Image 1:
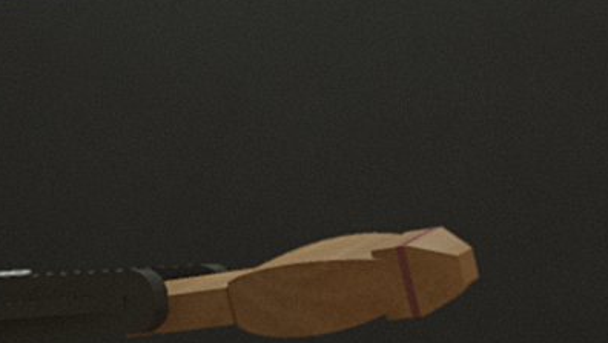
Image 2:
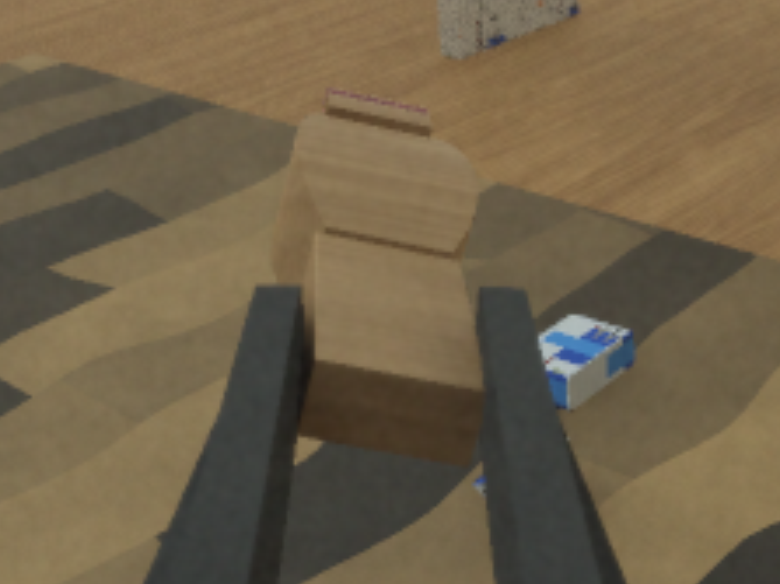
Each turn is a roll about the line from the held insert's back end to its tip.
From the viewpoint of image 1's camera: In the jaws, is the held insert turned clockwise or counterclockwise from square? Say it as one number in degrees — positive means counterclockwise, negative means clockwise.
13

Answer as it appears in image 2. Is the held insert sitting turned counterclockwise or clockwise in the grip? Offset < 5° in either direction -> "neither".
clockwise

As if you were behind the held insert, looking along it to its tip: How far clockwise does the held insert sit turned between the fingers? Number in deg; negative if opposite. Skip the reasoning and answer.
13
